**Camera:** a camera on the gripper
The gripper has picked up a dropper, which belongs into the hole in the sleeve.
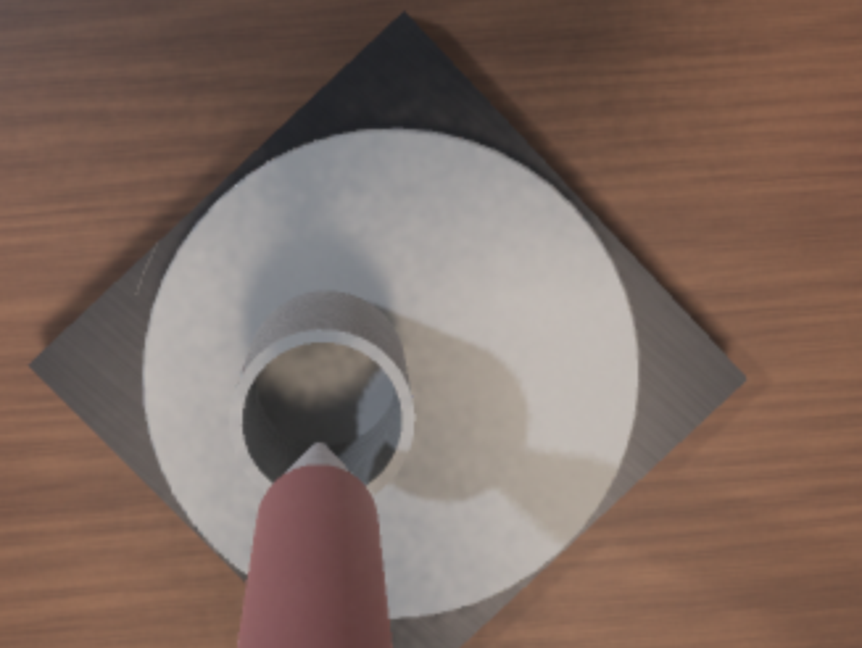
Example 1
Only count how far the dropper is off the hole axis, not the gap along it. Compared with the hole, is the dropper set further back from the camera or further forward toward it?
Further back
